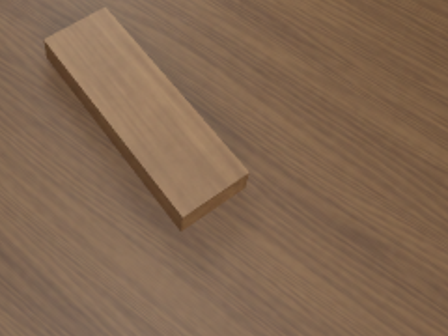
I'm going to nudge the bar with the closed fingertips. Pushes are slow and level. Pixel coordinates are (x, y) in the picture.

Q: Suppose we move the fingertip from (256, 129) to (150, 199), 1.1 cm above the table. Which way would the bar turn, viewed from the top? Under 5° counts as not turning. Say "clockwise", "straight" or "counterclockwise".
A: clockwise
